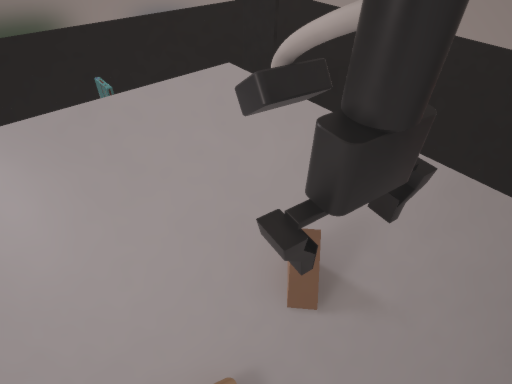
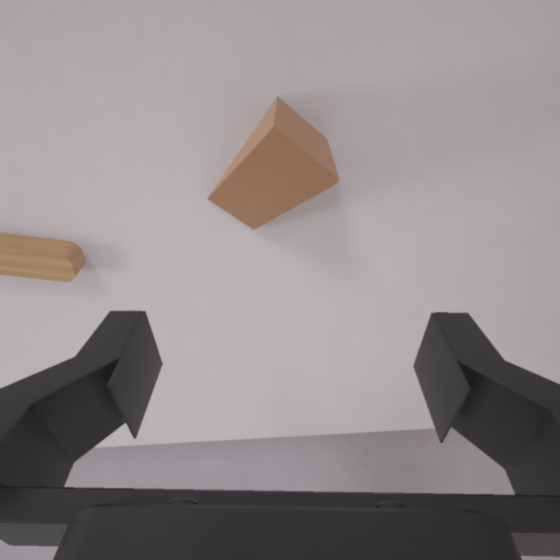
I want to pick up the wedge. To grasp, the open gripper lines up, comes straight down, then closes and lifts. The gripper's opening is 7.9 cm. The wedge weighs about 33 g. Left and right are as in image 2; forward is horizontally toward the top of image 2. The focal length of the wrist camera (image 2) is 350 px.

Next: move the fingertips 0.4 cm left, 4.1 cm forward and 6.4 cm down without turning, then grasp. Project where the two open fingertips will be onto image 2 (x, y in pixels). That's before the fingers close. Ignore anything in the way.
(173, 136) and (386, 135)

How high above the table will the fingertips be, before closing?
1.9 cm

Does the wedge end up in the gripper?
Yes
